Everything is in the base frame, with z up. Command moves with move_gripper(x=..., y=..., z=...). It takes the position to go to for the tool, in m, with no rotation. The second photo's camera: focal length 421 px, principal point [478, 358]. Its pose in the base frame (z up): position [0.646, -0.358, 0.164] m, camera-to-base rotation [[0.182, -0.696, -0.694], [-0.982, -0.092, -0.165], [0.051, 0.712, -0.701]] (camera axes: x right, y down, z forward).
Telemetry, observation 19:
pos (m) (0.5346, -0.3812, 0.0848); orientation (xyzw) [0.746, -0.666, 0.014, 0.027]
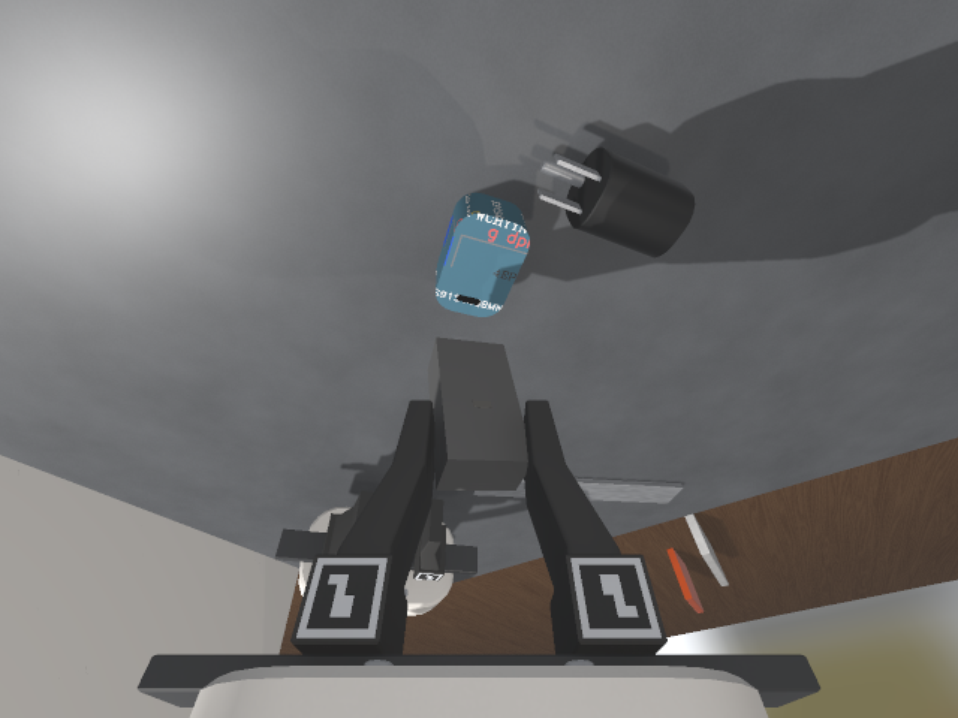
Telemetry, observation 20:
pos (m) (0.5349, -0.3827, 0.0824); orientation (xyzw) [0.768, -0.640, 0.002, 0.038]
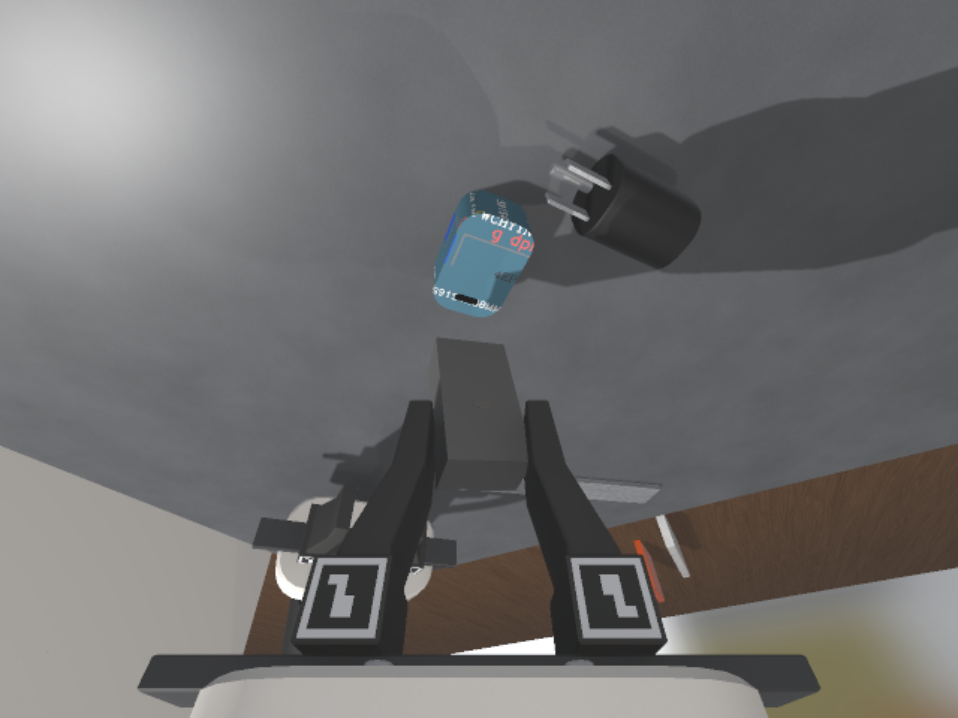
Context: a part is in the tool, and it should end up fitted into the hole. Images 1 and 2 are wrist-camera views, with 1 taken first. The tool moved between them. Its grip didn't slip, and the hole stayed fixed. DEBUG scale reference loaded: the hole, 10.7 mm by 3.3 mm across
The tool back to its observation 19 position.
move_gripper(x=0.5346, y=-0.3812, z=0.0848)
